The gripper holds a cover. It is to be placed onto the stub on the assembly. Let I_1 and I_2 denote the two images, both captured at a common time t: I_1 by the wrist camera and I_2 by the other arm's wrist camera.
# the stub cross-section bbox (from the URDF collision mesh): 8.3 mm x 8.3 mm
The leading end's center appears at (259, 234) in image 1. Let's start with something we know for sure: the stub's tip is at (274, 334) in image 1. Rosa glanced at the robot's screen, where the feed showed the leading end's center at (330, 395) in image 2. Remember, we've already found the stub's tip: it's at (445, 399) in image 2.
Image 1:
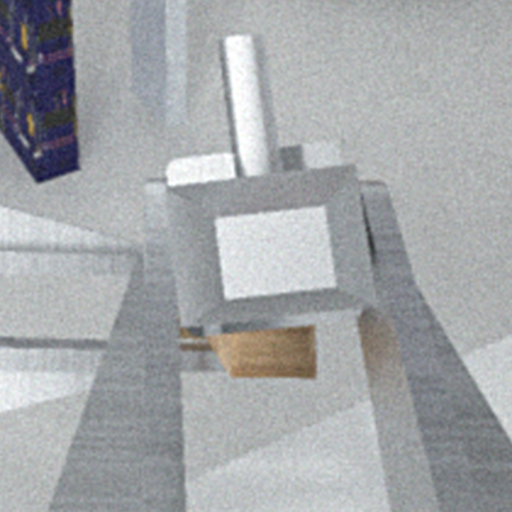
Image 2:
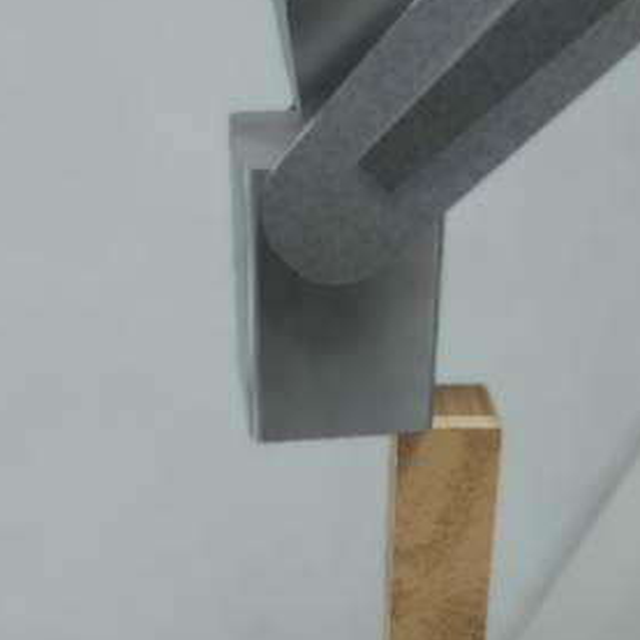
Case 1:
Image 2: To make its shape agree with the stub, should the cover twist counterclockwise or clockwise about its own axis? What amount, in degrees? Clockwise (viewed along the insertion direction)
clockwise, 7 degrees
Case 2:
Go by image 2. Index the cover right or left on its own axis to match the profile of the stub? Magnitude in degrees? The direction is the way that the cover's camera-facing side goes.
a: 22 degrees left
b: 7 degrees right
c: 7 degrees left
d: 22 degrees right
c
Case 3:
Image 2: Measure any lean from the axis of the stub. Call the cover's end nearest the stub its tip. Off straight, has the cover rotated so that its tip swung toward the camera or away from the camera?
Away from the camera
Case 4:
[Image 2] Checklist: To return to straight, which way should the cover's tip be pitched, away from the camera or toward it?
The tip should be pitched 6° toward the camera.
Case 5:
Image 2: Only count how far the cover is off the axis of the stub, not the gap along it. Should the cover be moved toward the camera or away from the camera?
away from the camera
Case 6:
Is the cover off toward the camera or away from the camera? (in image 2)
toward the camera
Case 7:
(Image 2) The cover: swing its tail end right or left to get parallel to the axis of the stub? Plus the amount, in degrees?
0 degrees
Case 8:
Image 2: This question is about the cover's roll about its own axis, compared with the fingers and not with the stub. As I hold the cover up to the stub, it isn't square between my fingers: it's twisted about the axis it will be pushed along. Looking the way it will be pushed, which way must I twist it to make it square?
Clockwise
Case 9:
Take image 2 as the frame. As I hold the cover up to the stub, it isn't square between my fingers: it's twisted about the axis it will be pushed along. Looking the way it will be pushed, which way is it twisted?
Counterclockwise
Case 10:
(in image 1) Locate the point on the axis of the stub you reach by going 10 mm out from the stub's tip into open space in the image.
(288, 346)
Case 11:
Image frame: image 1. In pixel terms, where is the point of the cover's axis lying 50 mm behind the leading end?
(271, 247)
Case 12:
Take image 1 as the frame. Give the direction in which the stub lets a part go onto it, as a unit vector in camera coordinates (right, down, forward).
[0.00, 0.19, 0.98]
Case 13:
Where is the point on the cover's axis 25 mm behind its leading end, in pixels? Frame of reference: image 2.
(333, 80)
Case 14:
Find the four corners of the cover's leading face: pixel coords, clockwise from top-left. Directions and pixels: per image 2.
(236, 361), (399, 352), (435, 434), (251, 446)
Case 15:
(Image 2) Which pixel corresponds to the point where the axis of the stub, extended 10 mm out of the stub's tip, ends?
(452, 282)
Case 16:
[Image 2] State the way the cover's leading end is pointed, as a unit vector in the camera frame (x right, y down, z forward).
[0.00, 0.85, 0.52]
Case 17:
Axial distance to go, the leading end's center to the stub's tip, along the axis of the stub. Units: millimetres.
1 mm
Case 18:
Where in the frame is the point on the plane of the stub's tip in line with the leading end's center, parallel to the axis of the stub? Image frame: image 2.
(330, 406)
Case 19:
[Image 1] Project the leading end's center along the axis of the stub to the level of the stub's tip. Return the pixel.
(258, 234)
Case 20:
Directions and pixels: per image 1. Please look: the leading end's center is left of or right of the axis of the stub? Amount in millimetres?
left, 1 mm
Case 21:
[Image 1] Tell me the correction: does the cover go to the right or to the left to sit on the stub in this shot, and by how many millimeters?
To the right, 1 millimeter
